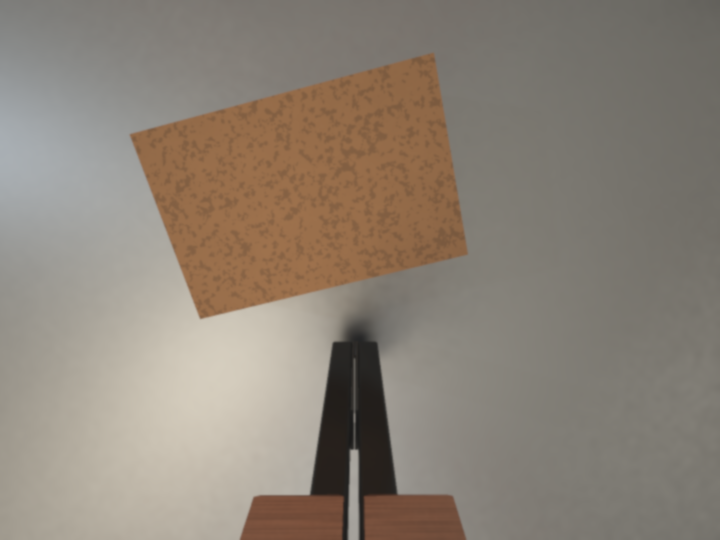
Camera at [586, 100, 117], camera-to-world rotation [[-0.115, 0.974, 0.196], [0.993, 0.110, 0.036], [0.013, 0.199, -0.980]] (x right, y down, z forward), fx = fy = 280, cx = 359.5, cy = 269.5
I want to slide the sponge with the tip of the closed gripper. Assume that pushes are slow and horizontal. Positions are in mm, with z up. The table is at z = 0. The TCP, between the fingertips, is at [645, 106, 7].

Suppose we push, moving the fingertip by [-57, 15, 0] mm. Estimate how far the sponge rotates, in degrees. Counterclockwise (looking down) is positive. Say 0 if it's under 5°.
21

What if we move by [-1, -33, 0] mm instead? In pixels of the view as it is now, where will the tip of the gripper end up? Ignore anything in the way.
[276, 346]
